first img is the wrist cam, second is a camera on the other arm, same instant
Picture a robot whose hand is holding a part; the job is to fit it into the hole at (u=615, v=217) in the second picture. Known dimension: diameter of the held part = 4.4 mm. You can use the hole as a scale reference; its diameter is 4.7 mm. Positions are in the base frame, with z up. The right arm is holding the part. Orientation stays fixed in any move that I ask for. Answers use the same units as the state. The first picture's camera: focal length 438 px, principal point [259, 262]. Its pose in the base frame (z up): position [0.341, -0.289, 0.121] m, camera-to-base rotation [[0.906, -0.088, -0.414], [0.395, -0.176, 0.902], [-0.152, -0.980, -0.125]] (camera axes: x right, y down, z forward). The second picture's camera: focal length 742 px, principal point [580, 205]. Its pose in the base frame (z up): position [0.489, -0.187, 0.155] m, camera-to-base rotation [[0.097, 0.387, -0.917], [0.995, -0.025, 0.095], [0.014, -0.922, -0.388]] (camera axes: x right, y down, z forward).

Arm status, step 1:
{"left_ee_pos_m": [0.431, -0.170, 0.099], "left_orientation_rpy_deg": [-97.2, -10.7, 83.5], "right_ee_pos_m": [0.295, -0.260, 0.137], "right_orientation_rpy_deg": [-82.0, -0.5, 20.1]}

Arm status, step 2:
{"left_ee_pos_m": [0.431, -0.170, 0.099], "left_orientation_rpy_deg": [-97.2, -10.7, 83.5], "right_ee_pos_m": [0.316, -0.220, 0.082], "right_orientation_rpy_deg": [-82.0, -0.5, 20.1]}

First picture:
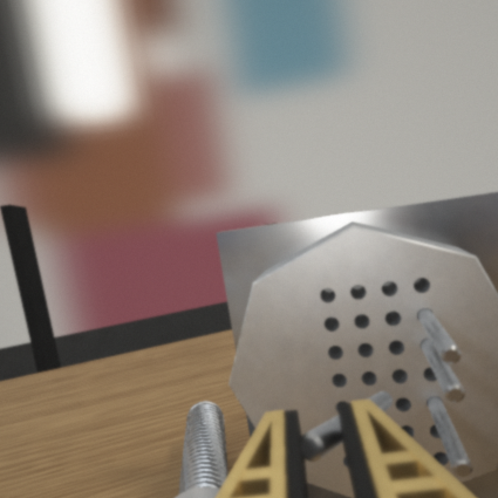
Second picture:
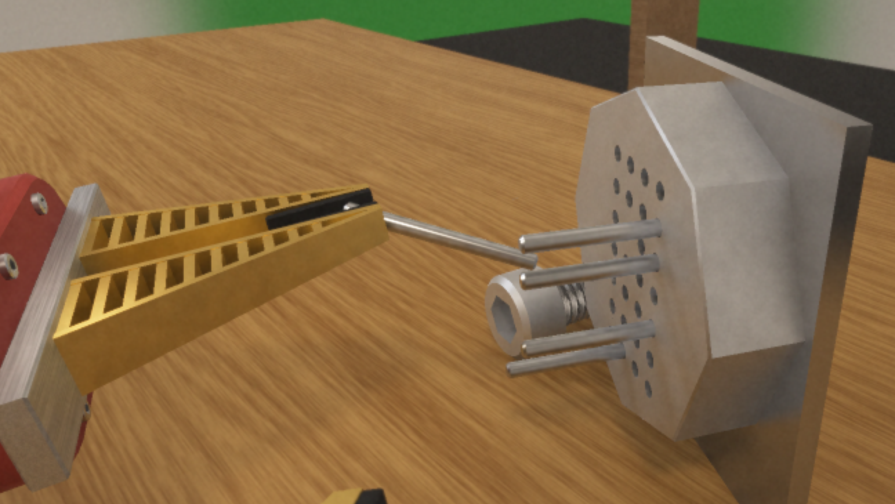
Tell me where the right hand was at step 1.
[0.295, -0.260, 0.137]
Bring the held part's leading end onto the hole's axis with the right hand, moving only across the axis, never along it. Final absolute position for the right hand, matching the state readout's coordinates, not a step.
[0.304, -0.223, 0.086]
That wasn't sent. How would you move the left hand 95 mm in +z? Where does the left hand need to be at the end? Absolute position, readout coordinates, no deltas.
[0.431, -0.170, 0.194]
